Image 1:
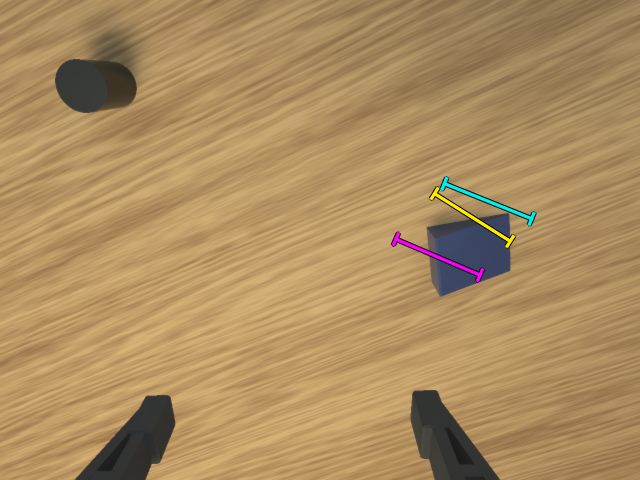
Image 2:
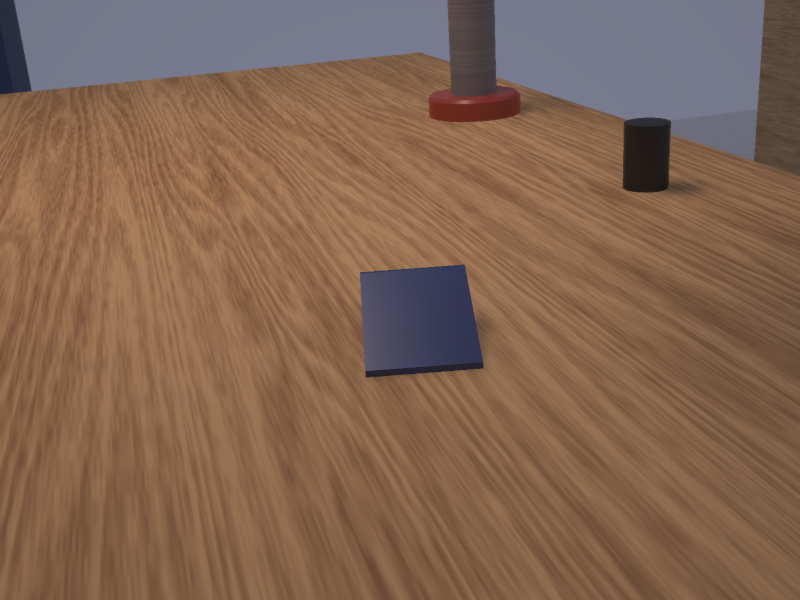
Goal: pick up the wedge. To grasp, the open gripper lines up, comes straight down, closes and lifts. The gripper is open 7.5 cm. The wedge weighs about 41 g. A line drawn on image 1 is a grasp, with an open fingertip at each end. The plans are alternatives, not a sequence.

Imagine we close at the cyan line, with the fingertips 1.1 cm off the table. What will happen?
The fingers miss it, and close on air.

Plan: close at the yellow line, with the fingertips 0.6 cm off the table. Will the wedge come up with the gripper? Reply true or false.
false
